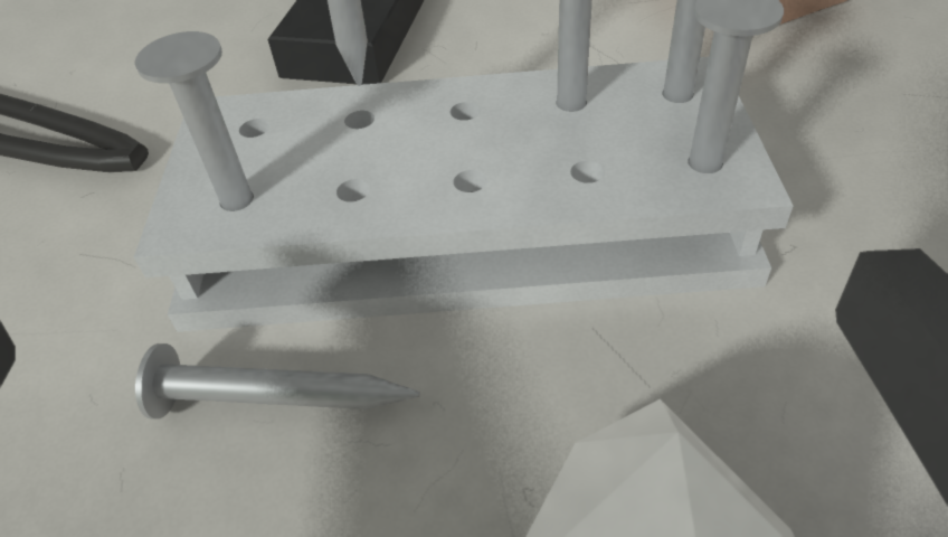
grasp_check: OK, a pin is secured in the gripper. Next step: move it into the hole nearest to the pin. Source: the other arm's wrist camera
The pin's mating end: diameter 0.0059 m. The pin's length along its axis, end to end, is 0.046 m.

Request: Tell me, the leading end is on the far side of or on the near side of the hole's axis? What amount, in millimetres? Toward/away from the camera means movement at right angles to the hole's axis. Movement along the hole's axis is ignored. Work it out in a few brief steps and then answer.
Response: Leading end at (359, 84), hole at (359, 119)
Gap along the axis ≈ 7.1 mm
Pushed straight in, it lands at (365, 114)
Its miss has a component of 3.6 px to the far side
Scale that way ≈ 2.91 px/mm
Offset = 3.6 / 2.91 = 1.2 mm
Answer: Far side, 1.2 mm
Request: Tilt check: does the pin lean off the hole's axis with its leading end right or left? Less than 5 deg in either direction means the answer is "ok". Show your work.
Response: Leading end at (359, 84)
10 mm back along its center line: (350, 36)
If it were straight, that would be at (349, 39)
The difference has a component of 1.3 px right
At about 5.38 px/mm, that's 1.3 / 5.38 = 0.2 mm
Its tail end leans asin(0.2 / 10) = 1° that way, so its leading end points left
Answer: ok
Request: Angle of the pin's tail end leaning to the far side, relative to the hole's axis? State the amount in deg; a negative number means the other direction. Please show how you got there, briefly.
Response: If it were straight, the pin would be seen about 57° from end-on
It's seen about 64° from end-on
Its tail end leans 64 - 57 = 7° to the far side, so its leading end points to the near side
Answer: 7
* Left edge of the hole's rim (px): (344, 122)
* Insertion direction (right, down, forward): [0.06, 0.67, 0.74]
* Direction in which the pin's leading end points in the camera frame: [0.06, 0.75, 0.66]
